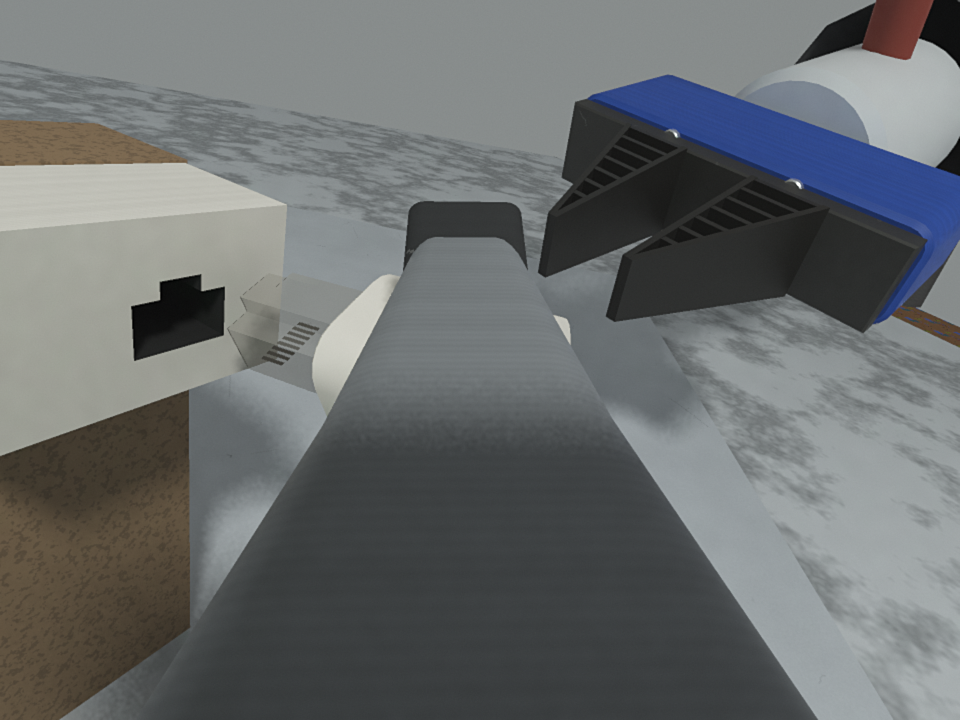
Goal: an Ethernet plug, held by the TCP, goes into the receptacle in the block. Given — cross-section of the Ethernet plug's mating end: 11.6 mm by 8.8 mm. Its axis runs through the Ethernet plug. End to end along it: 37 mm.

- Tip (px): [269, 319]
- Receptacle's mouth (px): [181, 322]
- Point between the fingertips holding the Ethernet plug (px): [463, 338]
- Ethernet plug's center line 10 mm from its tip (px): [330, 338]
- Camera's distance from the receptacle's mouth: 8.0 cm
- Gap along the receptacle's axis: 5.3 mm
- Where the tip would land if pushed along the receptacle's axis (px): [240, 304]
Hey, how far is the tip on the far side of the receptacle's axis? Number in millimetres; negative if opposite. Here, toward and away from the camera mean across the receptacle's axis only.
6.4
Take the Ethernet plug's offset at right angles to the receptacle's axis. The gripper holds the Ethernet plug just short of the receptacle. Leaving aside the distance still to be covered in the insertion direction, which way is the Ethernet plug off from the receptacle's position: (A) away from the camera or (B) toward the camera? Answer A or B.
A
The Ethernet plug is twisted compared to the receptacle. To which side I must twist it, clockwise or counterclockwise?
Clockwise
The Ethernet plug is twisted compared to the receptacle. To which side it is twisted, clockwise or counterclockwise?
Counterclockwise
